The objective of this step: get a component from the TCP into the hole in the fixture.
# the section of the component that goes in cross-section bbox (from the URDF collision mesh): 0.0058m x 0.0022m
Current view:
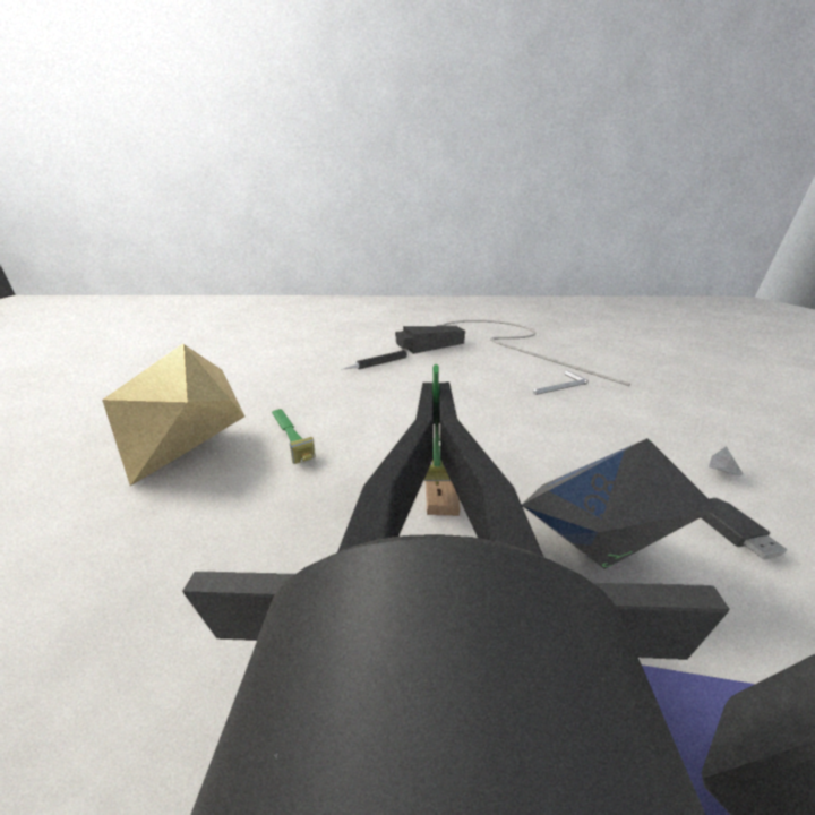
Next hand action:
Tilt the component's top 4.2° right and 4.7° away from the camera, pivoting on its tip. Turn it 2.6° counterclockwise, as seen from its top. Shift the component 1.8 mm right. Then push it straight in.

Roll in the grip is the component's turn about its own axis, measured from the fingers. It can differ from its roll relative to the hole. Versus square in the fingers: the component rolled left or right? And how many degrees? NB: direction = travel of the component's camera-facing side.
Can't tell exactly from this view: somewhere between 18.0° left and 19.0° right. A closer look or another angle would help.

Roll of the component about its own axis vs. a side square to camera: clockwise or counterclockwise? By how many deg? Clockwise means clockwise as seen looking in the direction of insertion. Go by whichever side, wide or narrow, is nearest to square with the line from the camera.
Unclear from this view: somewhere between 17.0° clockwise and 20.0° counterclockwise. A closer look or another angle would help.

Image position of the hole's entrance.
(439, 492)

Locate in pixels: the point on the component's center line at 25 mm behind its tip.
(436, 446)

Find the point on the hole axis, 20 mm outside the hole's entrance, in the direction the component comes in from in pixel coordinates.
(442, 463)

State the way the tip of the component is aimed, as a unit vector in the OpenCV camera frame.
[0.05, 0.84, 0.55]

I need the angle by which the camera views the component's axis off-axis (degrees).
44.8°

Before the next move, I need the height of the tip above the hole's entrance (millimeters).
7.1 mm

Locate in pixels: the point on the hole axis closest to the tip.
(440, 482)
